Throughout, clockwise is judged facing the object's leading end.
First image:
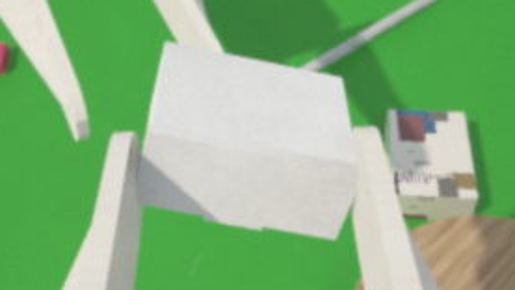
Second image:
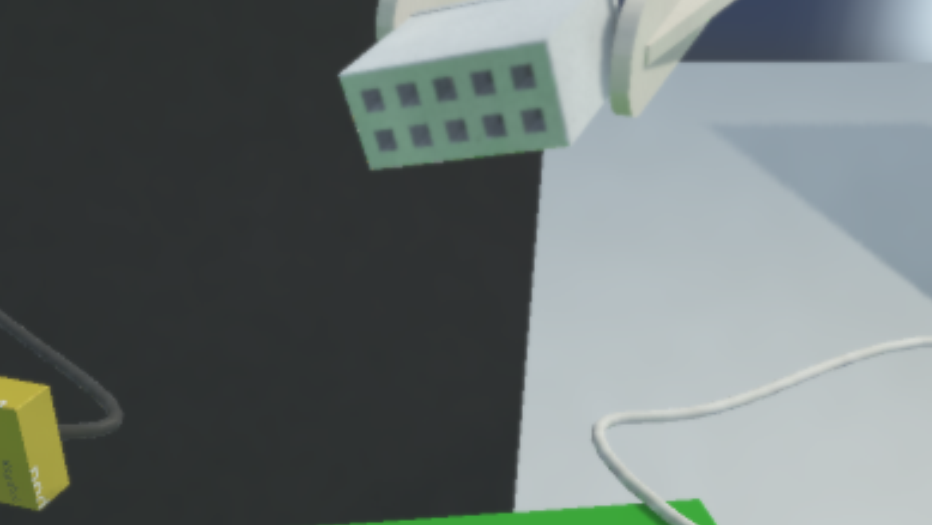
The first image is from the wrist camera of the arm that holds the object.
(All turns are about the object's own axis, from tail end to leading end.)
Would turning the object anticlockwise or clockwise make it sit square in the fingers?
clockwise
